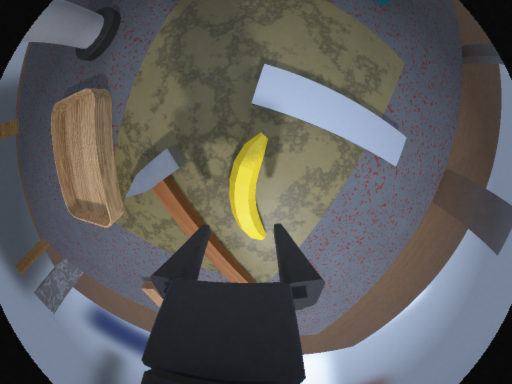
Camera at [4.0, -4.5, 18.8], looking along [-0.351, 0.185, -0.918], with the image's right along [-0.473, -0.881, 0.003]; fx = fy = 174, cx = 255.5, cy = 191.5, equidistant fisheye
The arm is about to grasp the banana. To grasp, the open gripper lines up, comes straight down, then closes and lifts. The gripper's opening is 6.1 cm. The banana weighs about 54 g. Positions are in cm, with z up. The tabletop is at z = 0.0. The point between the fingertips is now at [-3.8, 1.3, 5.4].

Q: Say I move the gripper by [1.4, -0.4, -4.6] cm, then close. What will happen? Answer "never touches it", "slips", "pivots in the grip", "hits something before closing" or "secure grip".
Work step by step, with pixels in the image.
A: Open fingertips: [215, 195] and [267, 194]
Their height above the table: 0.8 cm
Way in: clear.
The fingers overlap it by 1.7 cm from their tips.
Width at the pads: 2.9 cm
Once gripped, the pads press on it head-on.
Weight: about 54 g
Center of mass: [247, 195], 0.5 cm horizontally from the middle of where it's gripped
The pads can hold that.
Answer: secure grip
